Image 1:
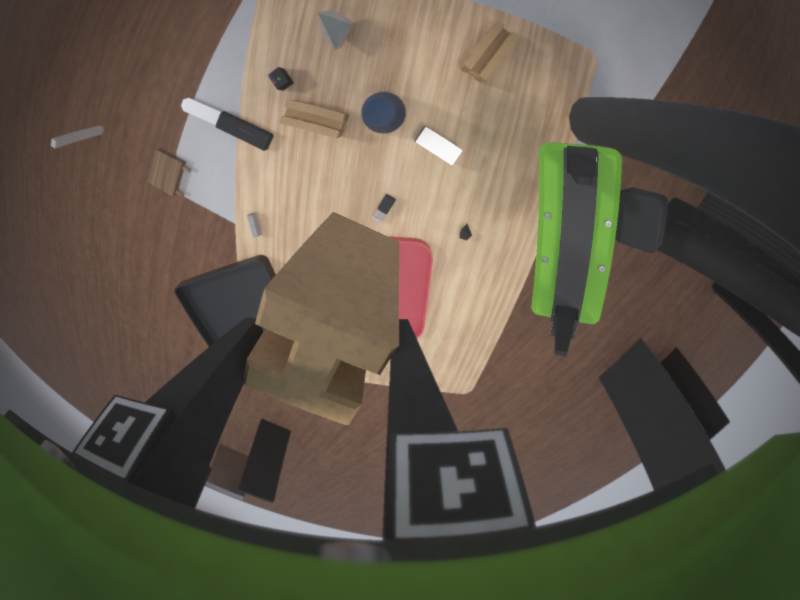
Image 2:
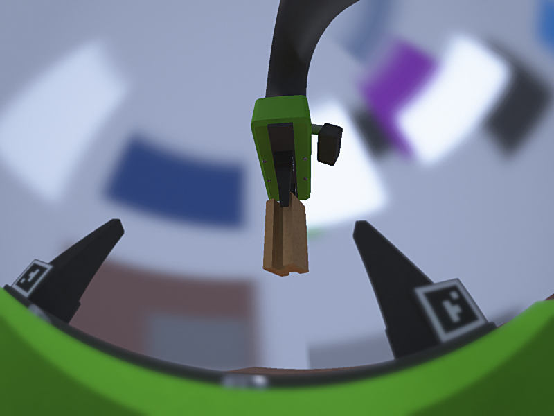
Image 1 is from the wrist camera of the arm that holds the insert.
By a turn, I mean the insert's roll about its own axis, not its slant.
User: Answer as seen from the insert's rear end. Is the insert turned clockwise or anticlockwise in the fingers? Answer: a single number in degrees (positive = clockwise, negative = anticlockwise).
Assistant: 27
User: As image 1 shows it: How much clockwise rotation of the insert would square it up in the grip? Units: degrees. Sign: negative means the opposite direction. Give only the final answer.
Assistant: -27
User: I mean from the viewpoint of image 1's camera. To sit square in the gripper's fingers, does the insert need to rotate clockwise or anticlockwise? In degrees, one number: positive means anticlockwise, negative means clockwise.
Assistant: 27
